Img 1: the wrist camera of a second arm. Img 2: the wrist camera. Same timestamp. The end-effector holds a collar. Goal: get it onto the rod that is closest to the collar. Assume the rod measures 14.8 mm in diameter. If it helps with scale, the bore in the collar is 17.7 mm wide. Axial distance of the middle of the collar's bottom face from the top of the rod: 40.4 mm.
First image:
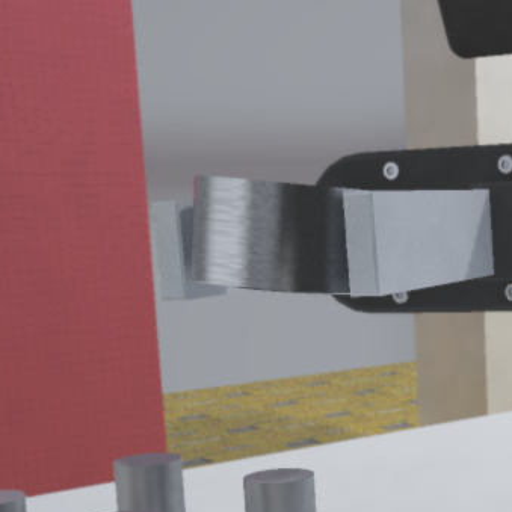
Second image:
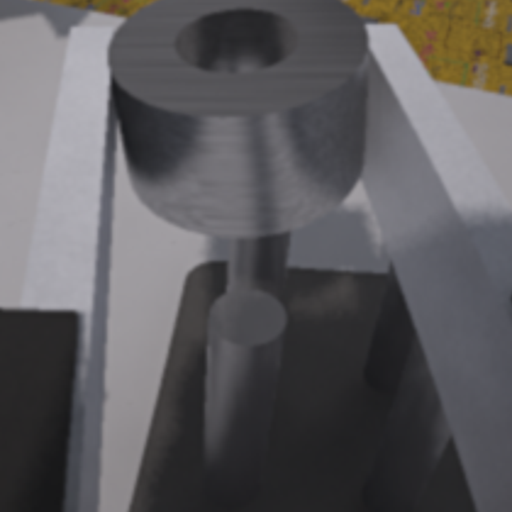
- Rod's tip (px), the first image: (278,475)
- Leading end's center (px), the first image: (283,285)
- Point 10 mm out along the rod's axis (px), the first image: (275,429)
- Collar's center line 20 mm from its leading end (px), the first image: (288,188)
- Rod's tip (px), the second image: (247,316)
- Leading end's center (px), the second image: (245,154)
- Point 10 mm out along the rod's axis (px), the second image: (250,280)
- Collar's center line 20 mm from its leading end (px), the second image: (237,44)
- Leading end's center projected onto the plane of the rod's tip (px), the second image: (234,326)
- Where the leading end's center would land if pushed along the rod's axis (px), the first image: (295,473)
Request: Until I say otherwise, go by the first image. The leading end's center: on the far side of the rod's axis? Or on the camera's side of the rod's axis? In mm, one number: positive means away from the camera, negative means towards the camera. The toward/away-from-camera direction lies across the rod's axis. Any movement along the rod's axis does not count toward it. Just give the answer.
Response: 0.4
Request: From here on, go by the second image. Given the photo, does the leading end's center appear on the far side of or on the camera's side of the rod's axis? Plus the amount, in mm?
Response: Camera's side, 2.6 mm
